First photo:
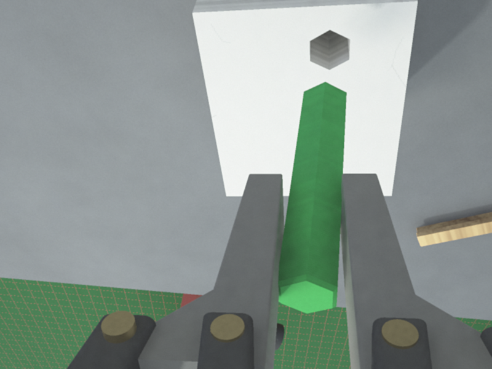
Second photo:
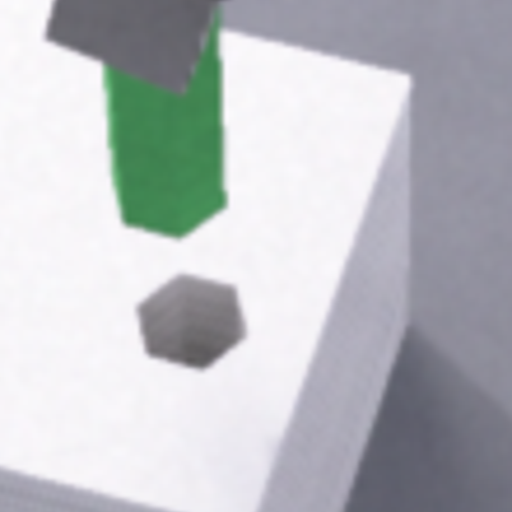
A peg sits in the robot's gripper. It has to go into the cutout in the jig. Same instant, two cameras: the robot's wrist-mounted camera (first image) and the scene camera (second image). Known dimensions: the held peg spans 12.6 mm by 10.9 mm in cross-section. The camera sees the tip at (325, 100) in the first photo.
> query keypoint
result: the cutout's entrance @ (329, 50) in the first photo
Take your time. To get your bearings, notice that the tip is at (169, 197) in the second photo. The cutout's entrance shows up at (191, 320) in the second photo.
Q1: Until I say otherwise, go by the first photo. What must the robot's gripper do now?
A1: Tilt the peg's rear end 4° right, pivoting on its tip. Move the peg 1.6 mm right and 1.9 mm toward the camera. Then push it straight in.
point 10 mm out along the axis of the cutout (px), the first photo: (330, 70)
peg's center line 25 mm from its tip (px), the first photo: (318, 165)
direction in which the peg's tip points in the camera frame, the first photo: [0.16, -0.71, 0.69]
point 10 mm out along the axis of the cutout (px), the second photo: (187, 271)
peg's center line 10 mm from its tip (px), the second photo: (165, 137)
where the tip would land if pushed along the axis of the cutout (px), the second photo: (179, 305)
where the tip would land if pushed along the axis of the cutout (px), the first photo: (324, 56)
